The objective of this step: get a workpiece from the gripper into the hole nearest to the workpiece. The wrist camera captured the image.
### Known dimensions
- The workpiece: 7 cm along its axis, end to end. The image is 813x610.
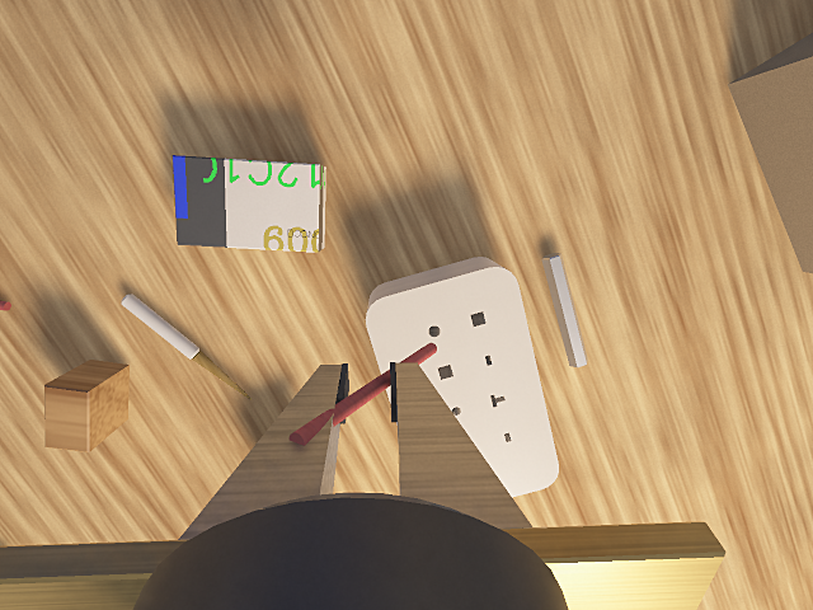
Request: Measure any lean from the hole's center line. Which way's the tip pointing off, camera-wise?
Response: Away from the camera.
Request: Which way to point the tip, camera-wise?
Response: Toward the camera.
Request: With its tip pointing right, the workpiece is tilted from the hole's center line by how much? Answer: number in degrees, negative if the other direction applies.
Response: +27
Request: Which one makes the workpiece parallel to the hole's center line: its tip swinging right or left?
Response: left
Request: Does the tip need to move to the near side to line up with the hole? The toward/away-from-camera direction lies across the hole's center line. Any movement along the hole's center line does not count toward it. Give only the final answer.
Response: no
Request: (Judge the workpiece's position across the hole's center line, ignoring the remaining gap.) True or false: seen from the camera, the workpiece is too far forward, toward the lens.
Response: True
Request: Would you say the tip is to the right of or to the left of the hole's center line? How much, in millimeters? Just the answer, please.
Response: left, 2.8 mm
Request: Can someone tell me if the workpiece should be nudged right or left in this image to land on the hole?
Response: It should be nudged right.
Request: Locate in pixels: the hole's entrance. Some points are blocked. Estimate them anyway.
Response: (434, 331)
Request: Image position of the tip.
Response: (431, 348)
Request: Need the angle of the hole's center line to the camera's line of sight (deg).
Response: 18°
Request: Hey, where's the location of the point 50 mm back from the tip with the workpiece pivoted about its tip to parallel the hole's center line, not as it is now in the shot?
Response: (452, 418)
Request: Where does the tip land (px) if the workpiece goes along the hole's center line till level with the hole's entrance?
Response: (425, 326)
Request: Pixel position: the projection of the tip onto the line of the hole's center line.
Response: (442, 354)
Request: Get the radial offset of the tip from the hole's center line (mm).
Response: 4.2 mm
